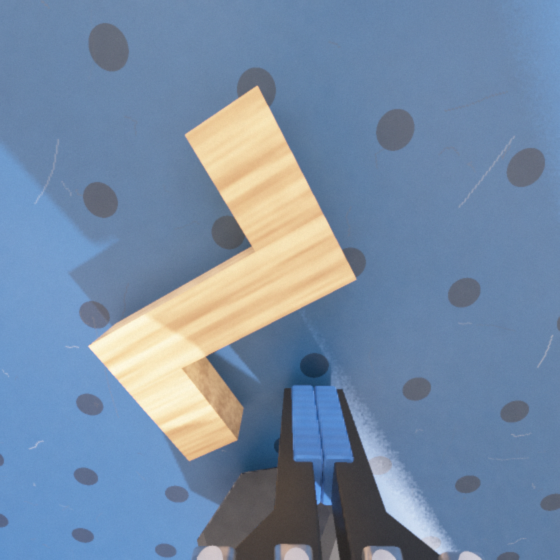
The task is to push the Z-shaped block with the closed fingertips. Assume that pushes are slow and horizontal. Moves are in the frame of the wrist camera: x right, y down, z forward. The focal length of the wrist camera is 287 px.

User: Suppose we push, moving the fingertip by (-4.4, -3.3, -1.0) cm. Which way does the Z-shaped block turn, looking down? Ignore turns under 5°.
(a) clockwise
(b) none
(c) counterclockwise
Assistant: a

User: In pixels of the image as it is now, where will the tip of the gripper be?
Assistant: (175, 313)

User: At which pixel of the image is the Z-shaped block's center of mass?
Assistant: (221, 304)

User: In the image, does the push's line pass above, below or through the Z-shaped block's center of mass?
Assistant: Below it

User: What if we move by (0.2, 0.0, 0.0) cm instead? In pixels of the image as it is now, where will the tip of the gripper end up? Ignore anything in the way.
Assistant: (319, 405)
